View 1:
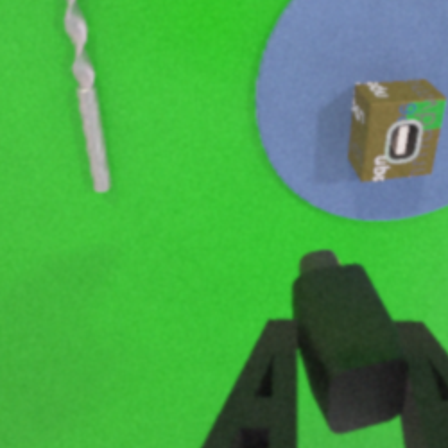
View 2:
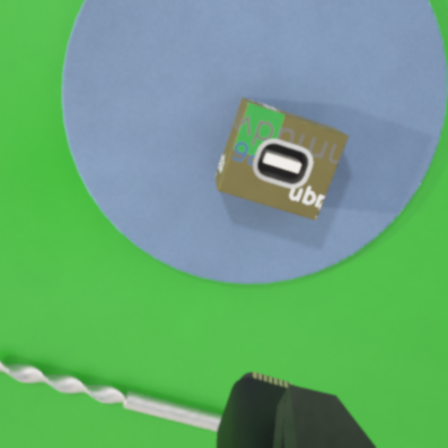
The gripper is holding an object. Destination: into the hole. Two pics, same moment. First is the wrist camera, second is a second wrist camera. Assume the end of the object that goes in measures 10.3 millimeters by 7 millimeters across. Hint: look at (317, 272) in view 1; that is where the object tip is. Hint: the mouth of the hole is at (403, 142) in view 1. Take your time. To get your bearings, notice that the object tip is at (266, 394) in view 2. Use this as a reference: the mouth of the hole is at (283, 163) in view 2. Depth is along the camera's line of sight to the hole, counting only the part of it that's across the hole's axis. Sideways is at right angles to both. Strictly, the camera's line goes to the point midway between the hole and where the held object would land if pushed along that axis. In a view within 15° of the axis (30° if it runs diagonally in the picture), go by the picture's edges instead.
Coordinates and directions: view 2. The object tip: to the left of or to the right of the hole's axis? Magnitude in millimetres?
Left, 18.9 mm
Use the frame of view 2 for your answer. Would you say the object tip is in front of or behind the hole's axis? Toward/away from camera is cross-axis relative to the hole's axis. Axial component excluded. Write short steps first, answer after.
View 2: tip at (266, 394), hole at (283, 163)
View 1: tip at (317, 272), hole at (403, 142)
Let g be the gap along the axis, d the offset away from view 2's camera, and s the offset to the right in view 2
s ≈ -18.9 mm
In view 2 it looks 28.8 mm out along the axis: 0.28 g + 0.92 d + 0.28 s = 28.8
In view 1 it looks 9.4 mm out along the axis: 0.67 g + 0.01 d + 0.75 s = 9.4
Solving: g = 34.8 mm, d = 26.5 mm
Final answer: Behind
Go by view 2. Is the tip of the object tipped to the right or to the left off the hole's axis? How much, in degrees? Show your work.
Tip at (266, 394)
10 mm back along its center line: (269, 435)
If it were straight, that would be at (275, 438)
The difference has a component of 4.4 px to the left
At about 6.68 px/mm, that's 4.4 / 6.68 = 0.7 mm
Its back end leans asin(0.7 / 10) = 4° that way, so its tip points to the right
Final answer: Right, 4 degrees
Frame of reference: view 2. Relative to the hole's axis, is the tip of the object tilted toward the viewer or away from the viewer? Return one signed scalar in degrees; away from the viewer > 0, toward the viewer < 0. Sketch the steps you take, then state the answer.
Tip at (266, 394)
10 mm back along its center line: (269, 435)
If it were straight, that would be at (275, 438)
The difference has a component of 4.8 px toward the viewer
At about 5.64 px/mm, that's 4.8 / 5.64 = 0.9 mm
Its back end leans asin(0.9 / 10) = 5° that way, so its tip points away from the viewer
Final answer: 5
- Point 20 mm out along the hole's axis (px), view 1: (441, 190)
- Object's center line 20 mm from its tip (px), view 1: (357, 370)
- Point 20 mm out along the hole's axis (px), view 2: (302, 188)
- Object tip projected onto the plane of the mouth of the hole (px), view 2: (244, 295)
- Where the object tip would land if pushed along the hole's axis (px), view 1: (280, 161)
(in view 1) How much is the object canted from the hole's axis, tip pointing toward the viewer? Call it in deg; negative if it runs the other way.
-5
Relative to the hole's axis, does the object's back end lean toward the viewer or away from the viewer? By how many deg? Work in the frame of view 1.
Toward, 5 degrees
